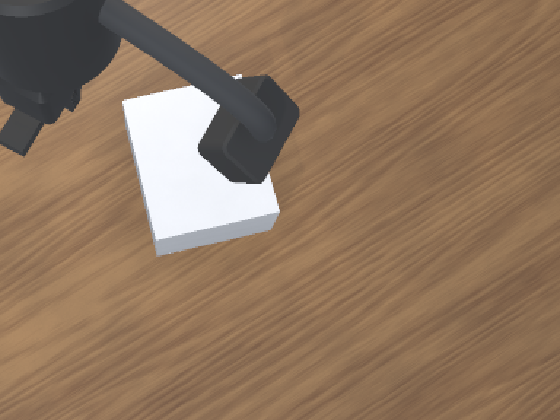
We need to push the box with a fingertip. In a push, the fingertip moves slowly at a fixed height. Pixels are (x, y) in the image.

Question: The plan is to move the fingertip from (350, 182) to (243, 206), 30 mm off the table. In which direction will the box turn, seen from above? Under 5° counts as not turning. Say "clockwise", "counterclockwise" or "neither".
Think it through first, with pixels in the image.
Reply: In the image, it goes mostly left.
The center of mass is at (198, 167). Projected to the push's height, it's at (199, 161).
The push's line passes below the center of mass.
Pushing left, below the center of mass, turns it clockwise.
Answer: clockwise
